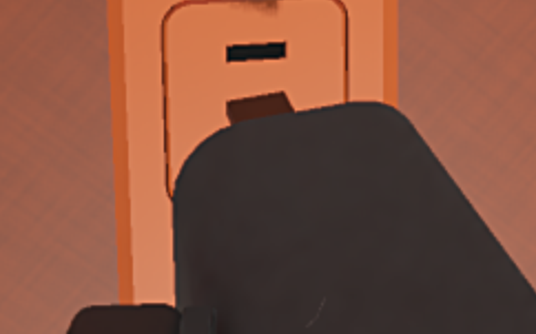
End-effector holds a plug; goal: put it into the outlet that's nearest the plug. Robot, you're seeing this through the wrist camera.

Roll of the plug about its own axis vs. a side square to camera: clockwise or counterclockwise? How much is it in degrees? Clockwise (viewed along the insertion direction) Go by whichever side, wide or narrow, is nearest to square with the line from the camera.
20° clockwise
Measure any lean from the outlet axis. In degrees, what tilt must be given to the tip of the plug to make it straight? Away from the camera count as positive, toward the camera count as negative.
-3°
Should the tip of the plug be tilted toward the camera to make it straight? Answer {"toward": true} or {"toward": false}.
{"toward": true}
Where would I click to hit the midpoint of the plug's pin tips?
(255, 157)
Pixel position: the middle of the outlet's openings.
(257, 102)
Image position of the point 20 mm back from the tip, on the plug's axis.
(302, 262)
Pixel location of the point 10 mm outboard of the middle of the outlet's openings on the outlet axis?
(257, 150)
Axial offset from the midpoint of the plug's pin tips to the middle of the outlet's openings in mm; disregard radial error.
11 mm
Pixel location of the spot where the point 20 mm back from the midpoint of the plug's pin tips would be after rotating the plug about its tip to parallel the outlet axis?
(256, 280)
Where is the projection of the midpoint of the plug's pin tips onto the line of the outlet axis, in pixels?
(257, 157)
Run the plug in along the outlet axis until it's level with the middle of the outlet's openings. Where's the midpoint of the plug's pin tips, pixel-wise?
(255, 103)
